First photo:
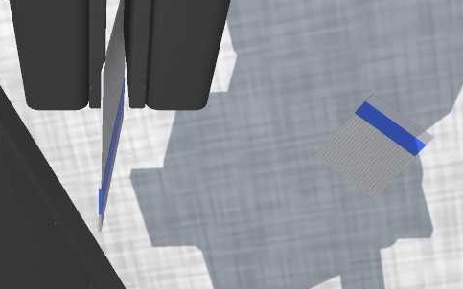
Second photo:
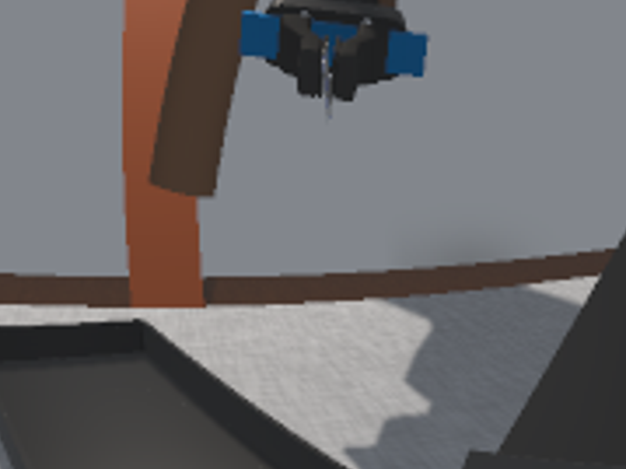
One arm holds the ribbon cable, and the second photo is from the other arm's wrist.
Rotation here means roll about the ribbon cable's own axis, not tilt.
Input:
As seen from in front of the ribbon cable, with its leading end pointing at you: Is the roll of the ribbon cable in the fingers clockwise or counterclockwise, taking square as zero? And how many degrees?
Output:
10° counterclockwise
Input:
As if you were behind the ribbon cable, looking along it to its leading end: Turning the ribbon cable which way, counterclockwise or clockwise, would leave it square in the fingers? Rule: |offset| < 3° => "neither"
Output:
counterclockwise
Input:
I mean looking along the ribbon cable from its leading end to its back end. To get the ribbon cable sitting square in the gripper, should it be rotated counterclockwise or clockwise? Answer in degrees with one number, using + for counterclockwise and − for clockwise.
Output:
-10
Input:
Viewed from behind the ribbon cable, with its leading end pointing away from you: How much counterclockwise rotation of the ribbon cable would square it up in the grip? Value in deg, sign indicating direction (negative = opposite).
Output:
10
